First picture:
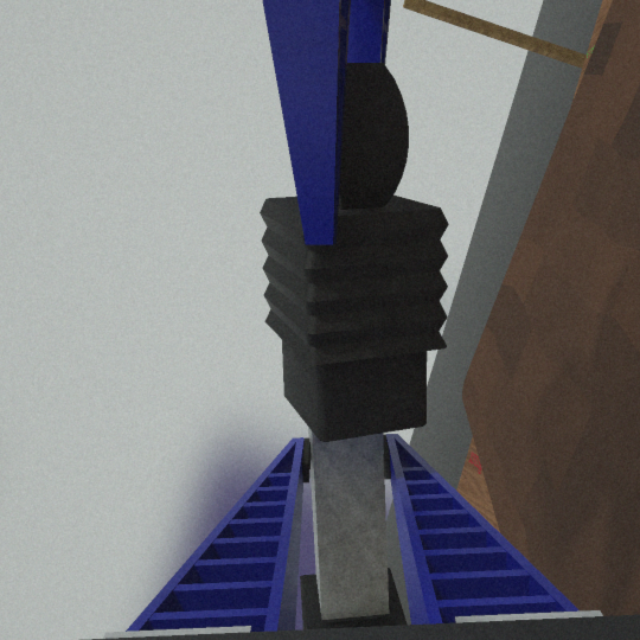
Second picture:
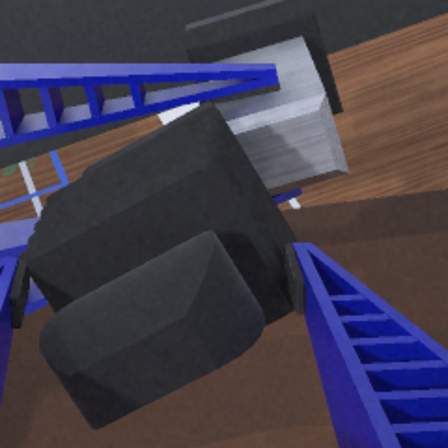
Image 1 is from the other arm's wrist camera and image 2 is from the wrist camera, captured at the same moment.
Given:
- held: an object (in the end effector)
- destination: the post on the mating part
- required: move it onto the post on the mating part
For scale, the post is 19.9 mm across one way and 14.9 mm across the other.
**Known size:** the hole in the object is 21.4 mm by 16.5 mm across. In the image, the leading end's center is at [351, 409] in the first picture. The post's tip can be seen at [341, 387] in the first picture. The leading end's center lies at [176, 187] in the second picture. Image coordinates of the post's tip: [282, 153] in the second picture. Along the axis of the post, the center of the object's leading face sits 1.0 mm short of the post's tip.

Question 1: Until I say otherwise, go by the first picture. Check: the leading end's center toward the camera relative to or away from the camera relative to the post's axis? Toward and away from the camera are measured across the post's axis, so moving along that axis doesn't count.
Toward

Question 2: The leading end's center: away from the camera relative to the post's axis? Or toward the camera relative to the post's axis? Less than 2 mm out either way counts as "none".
Toward

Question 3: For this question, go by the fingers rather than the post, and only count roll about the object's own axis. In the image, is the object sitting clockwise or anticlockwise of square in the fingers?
anticlockwise

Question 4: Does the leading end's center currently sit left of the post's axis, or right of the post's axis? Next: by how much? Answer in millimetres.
Right, 1.9 mm

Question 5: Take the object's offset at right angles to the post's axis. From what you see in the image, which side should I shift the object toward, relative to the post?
The left

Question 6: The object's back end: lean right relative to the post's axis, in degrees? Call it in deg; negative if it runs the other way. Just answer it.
1

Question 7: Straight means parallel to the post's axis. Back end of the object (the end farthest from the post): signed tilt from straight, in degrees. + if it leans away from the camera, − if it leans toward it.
-3°

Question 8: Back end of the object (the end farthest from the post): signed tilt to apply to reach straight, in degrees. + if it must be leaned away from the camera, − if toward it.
3°

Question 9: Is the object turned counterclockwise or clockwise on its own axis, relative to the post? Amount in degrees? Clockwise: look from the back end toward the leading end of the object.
Counterclockwise, 14°
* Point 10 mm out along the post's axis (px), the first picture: [339, 342]
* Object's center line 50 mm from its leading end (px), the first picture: [347, 148]
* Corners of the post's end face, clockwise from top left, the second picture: [227, 136], [318, 109], [336, 169], [246, 195]
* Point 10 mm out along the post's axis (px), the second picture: [286, 170]
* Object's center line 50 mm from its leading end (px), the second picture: [153, 319]
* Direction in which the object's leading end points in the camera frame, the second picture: [0.07, -0.25, 0.97]
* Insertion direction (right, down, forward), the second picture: [0.02, -0.21, 0.98]
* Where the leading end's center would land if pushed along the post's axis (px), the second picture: [176, 185]
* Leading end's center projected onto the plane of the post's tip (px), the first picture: [352, 414]
